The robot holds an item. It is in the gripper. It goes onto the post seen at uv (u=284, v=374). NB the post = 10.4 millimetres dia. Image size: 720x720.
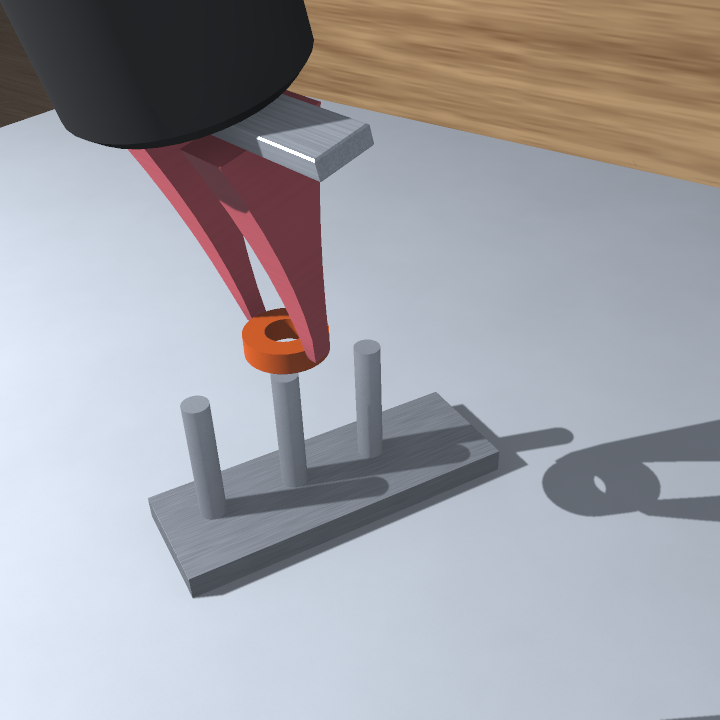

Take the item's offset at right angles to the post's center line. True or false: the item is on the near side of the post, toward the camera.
True
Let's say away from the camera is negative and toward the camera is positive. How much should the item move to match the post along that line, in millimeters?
-17.2 mm
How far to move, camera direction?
17.2 mm away from the camera.
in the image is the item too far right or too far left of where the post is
too far right
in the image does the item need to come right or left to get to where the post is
left
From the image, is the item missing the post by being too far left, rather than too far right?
No
